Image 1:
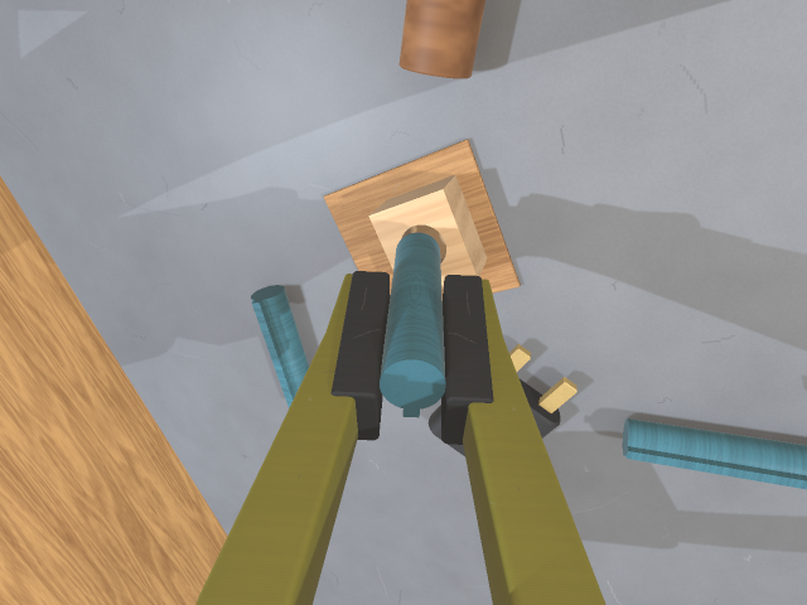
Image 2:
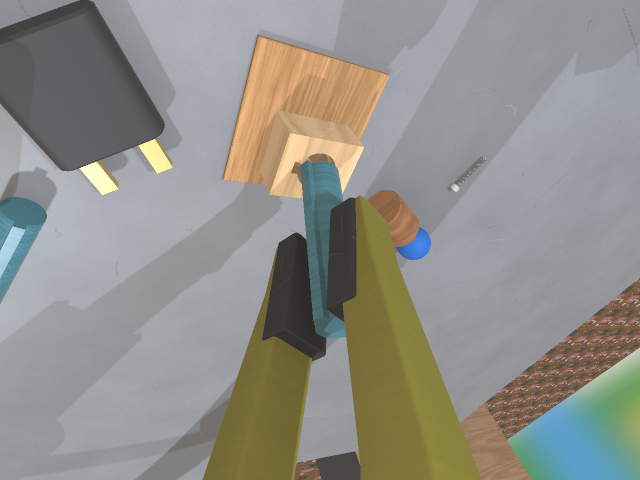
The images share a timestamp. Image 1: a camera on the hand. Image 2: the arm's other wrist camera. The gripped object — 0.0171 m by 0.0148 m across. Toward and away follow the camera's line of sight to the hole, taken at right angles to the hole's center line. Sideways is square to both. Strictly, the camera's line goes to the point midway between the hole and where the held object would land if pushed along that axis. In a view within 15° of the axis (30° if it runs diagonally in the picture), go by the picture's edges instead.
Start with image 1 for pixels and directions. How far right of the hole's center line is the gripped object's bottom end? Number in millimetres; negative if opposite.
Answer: -1

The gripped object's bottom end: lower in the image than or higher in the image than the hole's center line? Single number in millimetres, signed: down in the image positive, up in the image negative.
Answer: 0

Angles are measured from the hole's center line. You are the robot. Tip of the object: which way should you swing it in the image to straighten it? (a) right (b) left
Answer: a

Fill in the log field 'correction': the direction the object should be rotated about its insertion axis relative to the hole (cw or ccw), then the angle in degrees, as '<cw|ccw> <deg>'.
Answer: ccw 26

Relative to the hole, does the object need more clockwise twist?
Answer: No.

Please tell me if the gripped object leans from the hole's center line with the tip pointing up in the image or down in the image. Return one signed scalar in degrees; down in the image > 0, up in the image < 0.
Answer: -4

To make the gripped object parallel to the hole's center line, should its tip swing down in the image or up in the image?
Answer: down
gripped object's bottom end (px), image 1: (418, 252)
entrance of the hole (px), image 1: (423, 247)
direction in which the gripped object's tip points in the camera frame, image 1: [0.04, -0.54, 0.84]
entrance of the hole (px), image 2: (316, 170)
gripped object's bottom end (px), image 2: (320, 175)
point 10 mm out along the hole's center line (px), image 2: (324, 185)
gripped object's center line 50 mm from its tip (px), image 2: (334, 284)
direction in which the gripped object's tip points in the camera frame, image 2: [-0.09, -0.79, 0.60]
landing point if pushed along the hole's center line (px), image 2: (317, 169)
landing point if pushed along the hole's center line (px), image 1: (421, 248)
